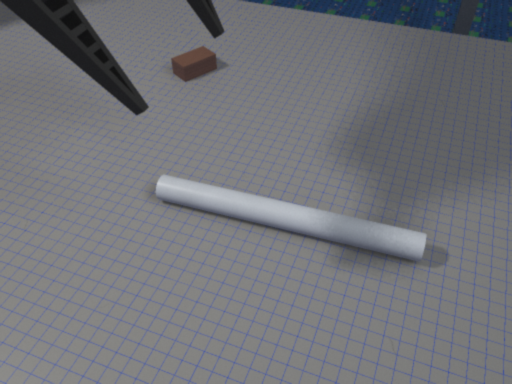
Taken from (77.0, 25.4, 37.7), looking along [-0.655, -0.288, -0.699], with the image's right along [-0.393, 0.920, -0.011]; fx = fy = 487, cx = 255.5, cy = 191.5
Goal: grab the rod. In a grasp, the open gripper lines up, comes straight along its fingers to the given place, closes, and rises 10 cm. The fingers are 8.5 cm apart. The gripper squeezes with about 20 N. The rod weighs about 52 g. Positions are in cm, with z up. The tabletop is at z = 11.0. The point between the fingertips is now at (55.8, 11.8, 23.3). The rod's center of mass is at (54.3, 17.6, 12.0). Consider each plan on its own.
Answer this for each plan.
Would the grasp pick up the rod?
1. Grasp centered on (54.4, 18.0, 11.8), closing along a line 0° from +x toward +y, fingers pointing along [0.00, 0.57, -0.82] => Yes.
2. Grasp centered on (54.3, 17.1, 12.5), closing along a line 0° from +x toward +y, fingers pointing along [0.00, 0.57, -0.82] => Yes.
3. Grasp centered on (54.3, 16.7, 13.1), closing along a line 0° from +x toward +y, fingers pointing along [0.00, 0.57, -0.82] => No.
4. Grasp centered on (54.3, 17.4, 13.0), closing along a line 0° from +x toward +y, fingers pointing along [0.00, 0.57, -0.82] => No.
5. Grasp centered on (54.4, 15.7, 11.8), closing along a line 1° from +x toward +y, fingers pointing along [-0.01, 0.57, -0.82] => Yes.
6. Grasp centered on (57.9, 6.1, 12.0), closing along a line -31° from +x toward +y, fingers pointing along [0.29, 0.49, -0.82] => No.
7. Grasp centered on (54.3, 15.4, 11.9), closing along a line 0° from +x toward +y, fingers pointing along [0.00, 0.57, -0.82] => Yes.
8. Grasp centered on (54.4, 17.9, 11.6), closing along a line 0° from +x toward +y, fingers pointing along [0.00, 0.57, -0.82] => Yes.
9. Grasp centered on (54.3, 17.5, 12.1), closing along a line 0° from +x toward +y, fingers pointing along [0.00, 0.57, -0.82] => Yes.
